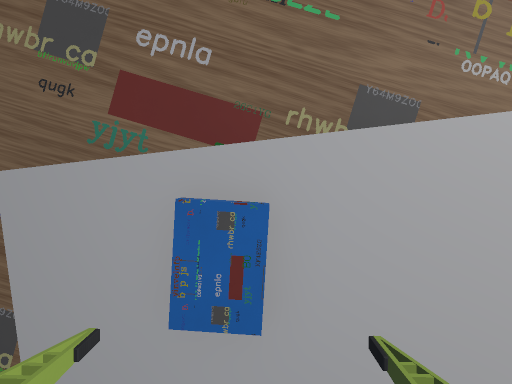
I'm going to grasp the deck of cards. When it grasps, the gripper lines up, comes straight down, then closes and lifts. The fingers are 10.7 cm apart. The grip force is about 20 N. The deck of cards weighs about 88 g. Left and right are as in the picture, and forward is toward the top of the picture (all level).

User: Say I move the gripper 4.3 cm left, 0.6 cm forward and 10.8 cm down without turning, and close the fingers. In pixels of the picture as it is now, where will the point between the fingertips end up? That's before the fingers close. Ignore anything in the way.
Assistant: [186, 259]

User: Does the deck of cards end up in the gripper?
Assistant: No

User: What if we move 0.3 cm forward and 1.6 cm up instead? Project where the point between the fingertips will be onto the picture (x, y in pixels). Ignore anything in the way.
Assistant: [229, 351]

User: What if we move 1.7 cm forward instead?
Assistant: [233, 297]

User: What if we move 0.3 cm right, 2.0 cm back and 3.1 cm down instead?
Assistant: [245, 348]
